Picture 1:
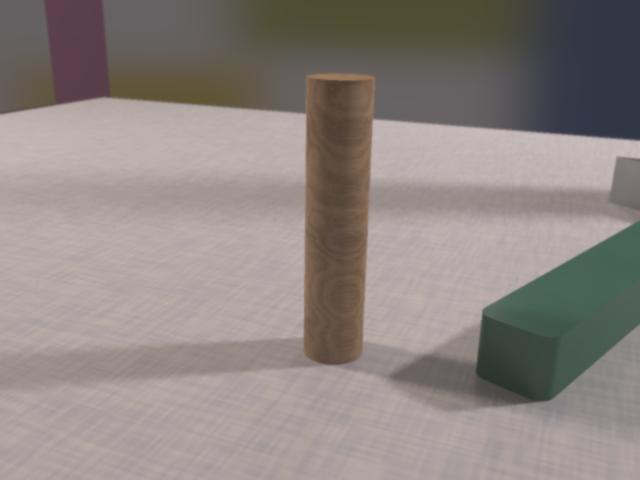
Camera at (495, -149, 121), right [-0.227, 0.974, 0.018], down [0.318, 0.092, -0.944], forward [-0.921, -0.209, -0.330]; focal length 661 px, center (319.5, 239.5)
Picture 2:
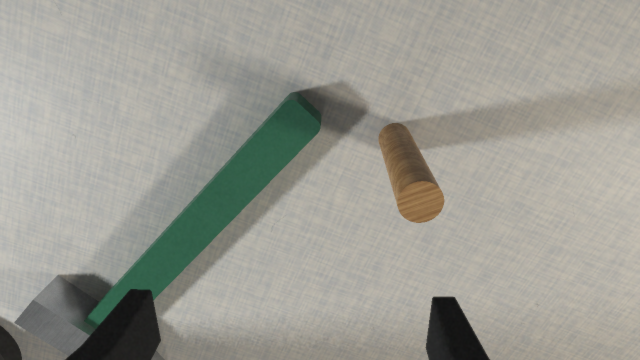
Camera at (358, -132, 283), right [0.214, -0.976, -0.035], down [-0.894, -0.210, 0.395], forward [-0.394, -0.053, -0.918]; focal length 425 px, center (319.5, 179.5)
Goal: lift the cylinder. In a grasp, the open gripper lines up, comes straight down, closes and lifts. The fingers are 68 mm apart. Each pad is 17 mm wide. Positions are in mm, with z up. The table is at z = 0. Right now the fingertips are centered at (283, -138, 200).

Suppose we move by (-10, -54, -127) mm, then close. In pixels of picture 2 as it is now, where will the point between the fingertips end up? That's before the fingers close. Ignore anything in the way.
(409, 190)

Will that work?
Yes.

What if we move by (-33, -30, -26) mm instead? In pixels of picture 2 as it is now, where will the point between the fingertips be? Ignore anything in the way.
(366, 356)

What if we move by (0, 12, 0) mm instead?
(244, 310)
